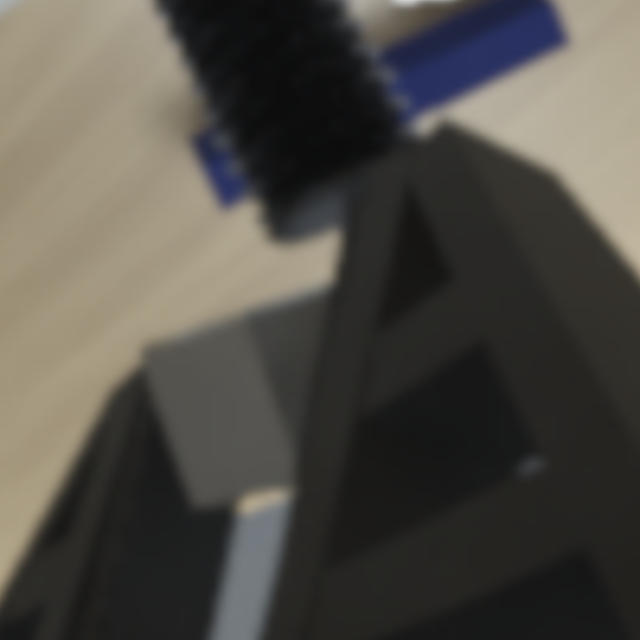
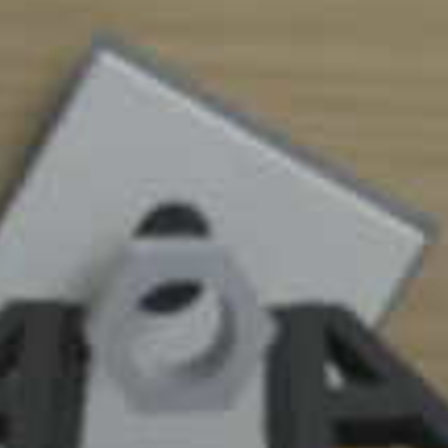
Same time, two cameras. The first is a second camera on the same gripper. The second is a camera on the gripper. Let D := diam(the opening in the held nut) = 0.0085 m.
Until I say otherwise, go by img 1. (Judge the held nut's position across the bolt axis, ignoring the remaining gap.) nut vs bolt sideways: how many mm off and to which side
3 mm, left
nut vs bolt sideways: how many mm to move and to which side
3 mm, right
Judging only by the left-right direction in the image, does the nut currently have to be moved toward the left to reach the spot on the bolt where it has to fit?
No
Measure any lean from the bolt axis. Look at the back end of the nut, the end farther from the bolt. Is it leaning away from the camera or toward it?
Away
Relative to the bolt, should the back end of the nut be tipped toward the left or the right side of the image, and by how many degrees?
Toward the right side, 7.2 degrees
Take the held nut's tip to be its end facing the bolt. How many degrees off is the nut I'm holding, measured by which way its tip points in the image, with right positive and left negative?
7.2°
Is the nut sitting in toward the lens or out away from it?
in
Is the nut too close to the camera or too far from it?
Too close
